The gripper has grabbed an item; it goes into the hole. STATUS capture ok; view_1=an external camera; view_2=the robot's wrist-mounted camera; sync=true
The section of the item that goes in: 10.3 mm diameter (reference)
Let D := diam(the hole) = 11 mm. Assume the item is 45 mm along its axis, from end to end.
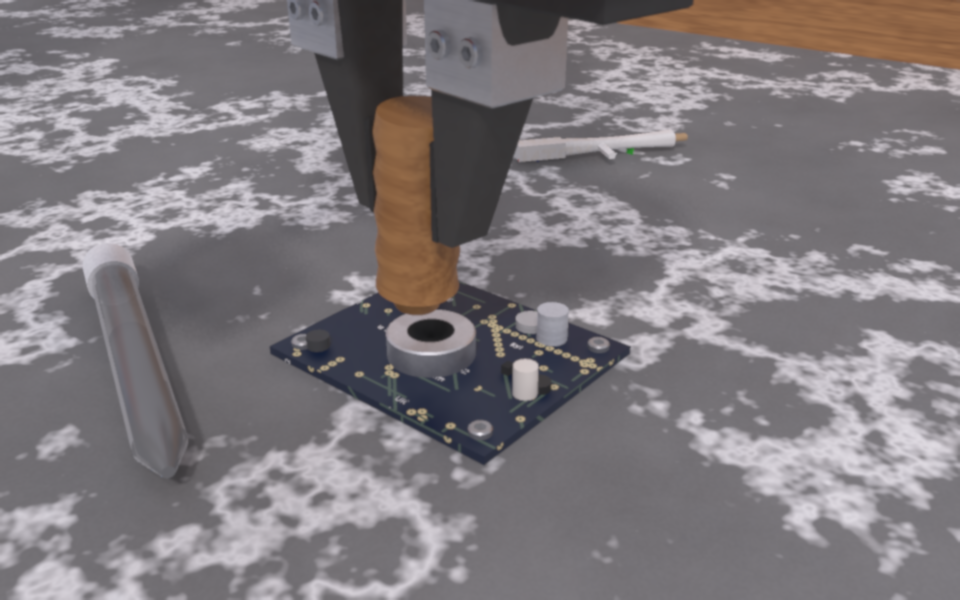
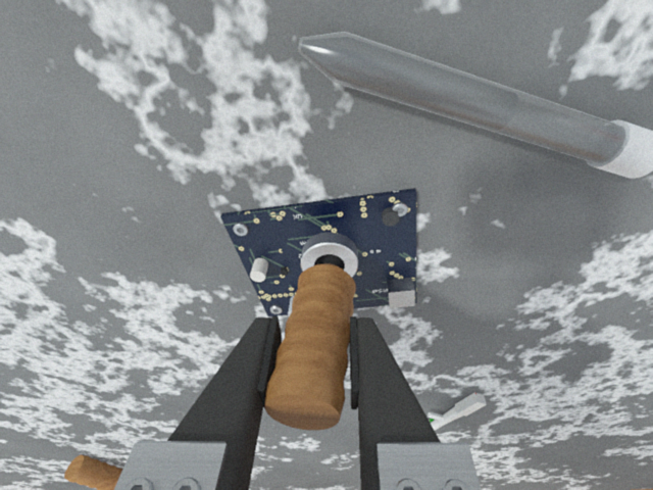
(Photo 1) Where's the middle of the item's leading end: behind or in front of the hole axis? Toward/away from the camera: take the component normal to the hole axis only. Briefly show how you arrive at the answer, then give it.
Photo 1: tip at [416, 303], hole at [430, 330]
Photo 2: tip at [329, 275], hole at [329, 265]
Let g be the gap along the axis, d the offset away from photo 1's camera, and s the offset to the right in photo 1
s ≈ -3.0 mm
In photo 1 it looks 6.1 mm out along the axis: 0.87 g + 0.5 d = 6.1
In photo 2 it looks 0.0 mm across the axis (right is positive): 0.82 d - 0.57 s = 0.0
Solving: g = 8.2 mm, d = -2.1 mm
Final answer: In front

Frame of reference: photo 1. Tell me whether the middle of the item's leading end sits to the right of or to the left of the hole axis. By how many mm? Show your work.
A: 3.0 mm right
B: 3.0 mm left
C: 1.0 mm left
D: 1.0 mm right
Tip at [416, 303], hole at [430, 330]
Gap along the axis ≈ 8.2 mm
Pushed straight in, it lands at [417, 335]
Its miss has a component of 13.0 px to the left
Scale that way ≈ 4.4 px/mm
Offset = 13.0 / 4.4 = 3.0 mm
Final answer: B

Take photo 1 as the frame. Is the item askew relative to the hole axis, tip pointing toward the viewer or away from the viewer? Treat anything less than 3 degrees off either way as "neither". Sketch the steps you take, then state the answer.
If it were straight, the item would be seen about 62° from end-on
It's seen about 56° from end-on
Its rear end leans 62 - 56 = 6° toward the viewer, so its tip points away from the viewer
Final answer: Away

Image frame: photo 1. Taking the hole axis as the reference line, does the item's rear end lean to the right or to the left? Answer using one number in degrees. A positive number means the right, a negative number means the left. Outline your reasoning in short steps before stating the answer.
Tip at [416, 303]
30 mm back along its center line: [418, 180]
If it were straight, that would be at [412, 175]
The difference has a component of 6.0 px to the right
At about 4.88 px/mm, that's 6.0 / 4.88 = 1.2 mm
Its rear end leans asin(1.2 / 30) = 2° that way, so its tip points to the left
Final answer: 2
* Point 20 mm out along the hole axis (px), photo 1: [428, 250]
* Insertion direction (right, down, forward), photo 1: [0.00, 0.88, 0.47]
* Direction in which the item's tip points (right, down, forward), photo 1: [-0.04, 0.83, 0.55]
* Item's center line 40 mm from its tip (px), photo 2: [306, 392]
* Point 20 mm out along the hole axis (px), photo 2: [327, 310]
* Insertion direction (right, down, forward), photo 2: [0.00, -0.66, 0.75]
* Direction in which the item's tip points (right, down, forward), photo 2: [0.10, -0.63, 0.77]
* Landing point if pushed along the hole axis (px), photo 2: [329, 258]
